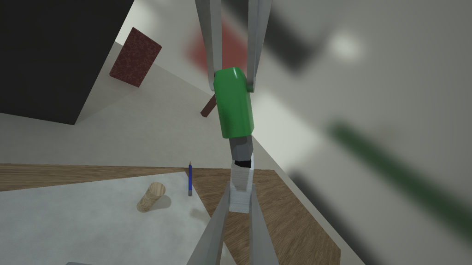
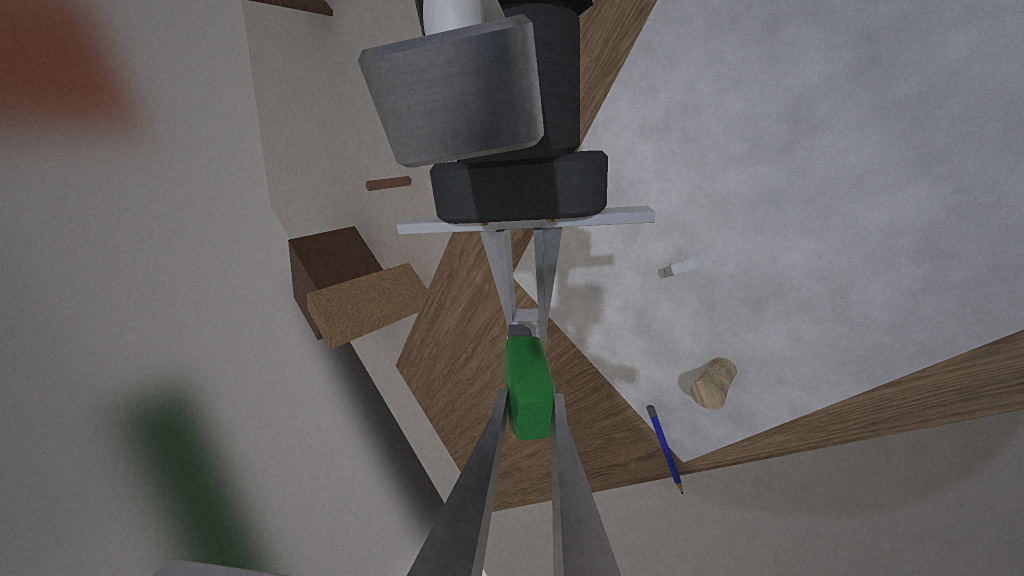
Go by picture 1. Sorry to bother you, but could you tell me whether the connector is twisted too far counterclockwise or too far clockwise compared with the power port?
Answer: Clockwise

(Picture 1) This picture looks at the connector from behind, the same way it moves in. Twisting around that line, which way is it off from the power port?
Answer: Clockwise.

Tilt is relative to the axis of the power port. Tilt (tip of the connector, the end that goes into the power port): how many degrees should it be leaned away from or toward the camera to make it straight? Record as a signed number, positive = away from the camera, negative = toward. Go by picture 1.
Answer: 11°

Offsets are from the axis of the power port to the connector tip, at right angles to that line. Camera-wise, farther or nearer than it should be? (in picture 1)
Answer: Nearer

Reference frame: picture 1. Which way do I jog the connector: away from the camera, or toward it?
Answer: away

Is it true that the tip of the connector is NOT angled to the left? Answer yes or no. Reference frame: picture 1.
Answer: yes
